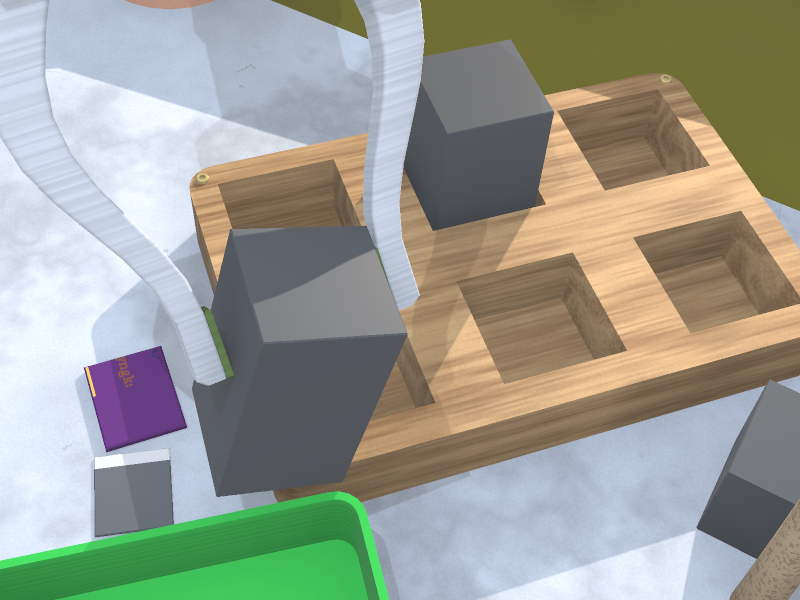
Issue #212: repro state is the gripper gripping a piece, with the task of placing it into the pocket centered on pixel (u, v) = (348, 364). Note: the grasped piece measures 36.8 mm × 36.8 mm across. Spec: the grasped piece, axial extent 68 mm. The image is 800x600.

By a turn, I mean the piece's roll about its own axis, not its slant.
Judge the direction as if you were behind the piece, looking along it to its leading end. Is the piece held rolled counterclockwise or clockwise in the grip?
clockwise
